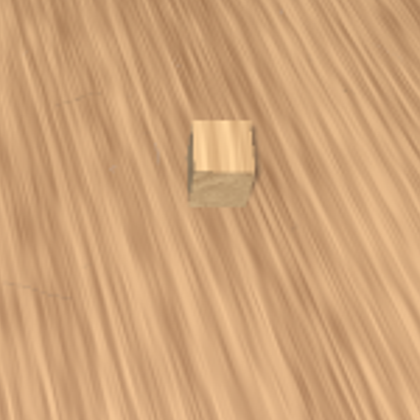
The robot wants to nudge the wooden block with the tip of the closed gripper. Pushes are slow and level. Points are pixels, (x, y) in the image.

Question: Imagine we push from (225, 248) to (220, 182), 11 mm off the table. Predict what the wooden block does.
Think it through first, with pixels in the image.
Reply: In the image, it goes mostly up.
The center of mass is at (219, 163).
The push's line passes through the center of mass.
Pushing up, through the center of mass, slides it with almost no turn.
Answer: It slides along with almost no turn.
